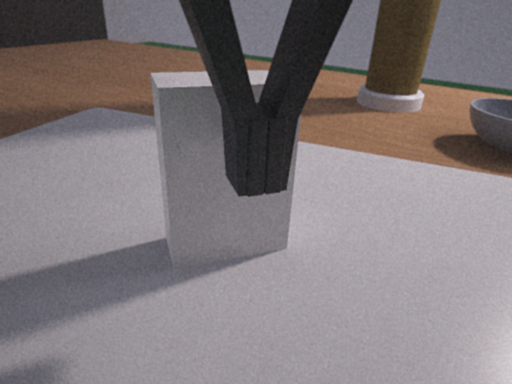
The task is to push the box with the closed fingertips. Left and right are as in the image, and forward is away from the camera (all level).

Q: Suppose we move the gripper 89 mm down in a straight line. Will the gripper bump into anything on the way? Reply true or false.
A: true
